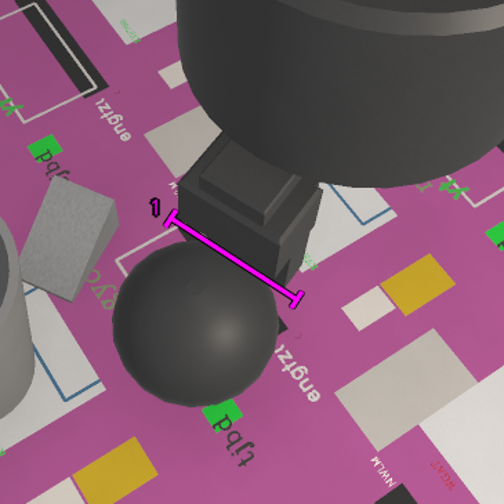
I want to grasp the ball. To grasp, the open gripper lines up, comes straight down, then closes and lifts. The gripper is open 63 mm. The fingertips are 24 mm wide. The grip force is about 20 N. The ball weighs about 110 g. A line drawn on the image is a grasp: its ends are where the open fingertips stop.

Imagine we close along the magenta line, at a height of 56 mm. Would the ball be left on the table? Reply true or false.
true
